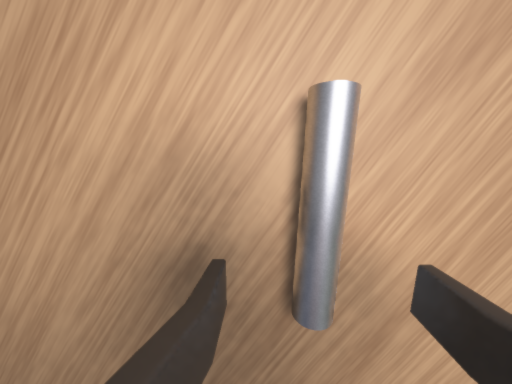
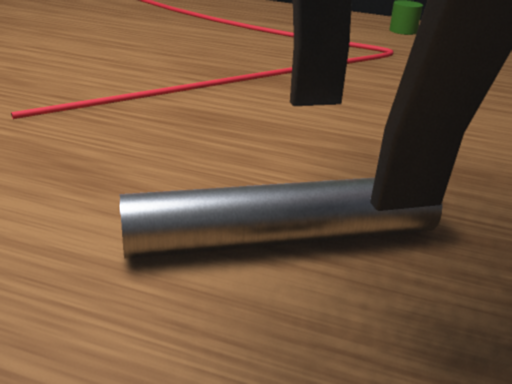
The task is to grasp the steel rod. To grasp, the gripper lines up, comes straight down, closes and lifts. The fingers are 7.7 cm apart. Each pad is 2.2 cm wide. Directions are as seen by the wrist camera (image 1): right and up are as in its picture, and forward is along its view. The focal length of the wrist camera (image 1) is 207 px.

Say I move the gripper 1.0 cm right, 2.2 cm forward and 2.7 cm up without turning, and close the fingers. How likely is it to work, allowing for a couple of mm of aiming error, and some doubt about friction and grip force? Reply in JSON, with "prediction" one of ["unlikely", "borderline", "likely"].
{"prediction": "borderline"}

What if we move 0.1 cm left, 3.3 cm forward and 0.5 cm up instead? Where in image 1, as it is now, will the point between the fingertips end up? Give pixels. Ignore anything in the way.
(300, 250)

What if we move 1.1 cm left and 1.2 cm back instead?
(297, 302)

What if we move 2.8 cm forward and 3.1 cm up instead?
(303, 206)

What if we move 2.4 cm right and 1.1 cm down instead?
(376, 313)

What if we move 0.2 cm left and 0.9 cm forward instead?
(308, 277)

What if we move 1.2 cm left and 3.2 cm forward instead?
(279, 260)

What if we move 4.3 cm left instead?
(215, 286)

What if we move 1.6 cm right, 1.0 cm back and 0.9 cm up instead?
(370, 274)
